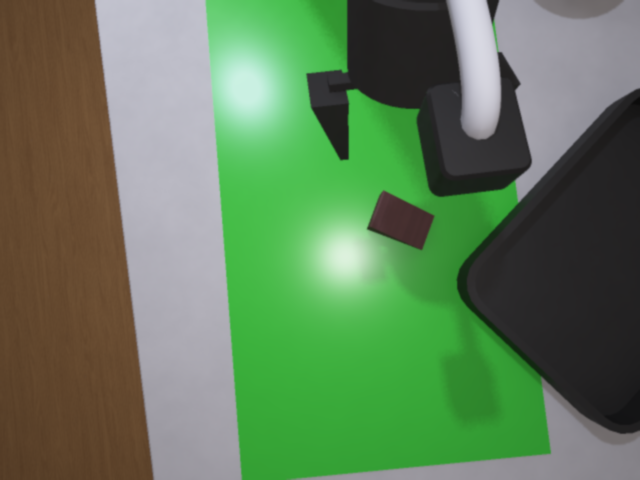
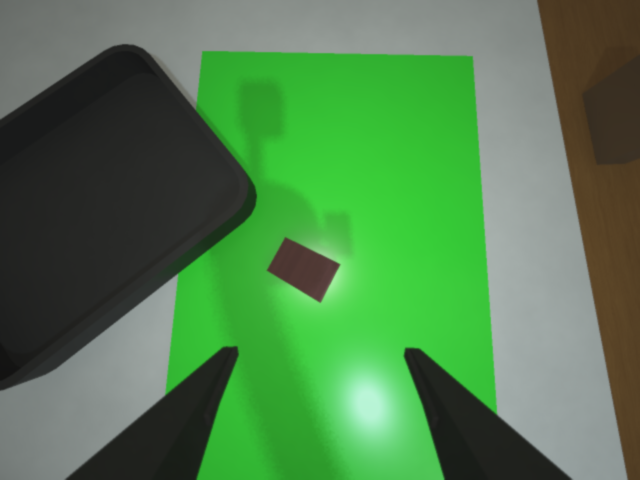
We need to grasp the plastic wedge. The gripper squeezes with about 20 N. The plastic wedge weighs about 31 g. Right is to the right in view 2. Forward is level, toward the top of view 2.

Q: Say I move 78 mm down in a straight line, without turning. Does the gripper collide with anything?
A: No
